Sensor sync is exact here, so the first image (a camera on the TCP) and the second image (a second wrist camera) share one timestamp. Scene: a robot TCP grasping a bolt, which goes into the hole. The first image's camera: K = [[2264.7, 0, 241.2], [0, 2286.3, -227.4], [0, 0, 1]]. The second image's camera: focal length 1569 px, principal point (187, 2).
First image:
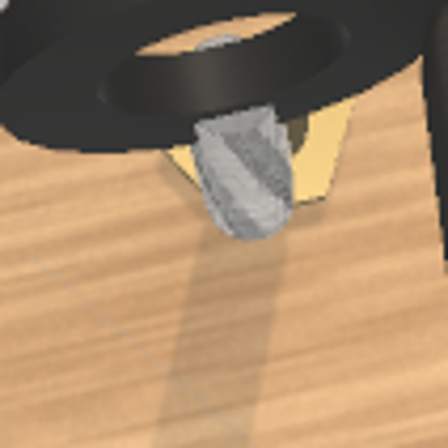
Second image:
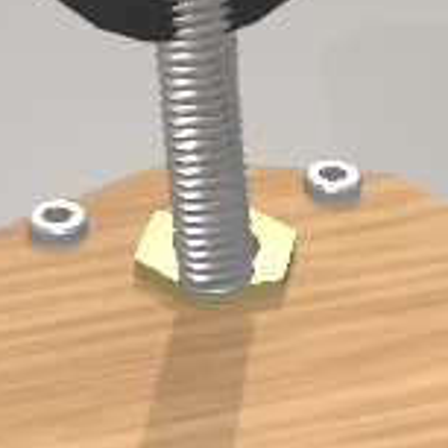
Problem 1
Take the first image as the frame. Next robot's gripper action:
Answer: Tilt the bolt's tail end 5 degrees right and 5 degrees down in the image, pivoting on its tip. Move the bolt 0.6 mm right and 6.8 mm up in the image. Then guide it straight in.
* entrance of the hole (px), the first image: (257, 120)
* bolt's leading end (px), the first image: (250, 197)
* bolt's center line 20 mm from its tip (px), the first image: (236, 129)
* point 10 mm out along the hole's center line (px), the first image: (261, 95)
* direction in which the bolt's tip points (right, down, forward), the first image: [0.06, 0.43, 0.90]
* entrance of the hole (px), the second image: (216, 244)
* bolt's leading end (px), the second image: (216, 276)
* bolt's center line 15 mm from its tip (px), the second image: (204, 139)
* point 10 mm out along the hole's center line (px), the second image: (218, 160)
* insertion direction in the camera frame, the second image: [-0.01, 0.91, 0.41]
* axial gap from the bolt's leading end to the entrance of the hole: 0.6 mm
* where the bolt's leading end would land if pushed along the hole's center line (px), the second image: (216, 282)
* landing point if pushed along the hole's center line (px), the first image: (250, 198)
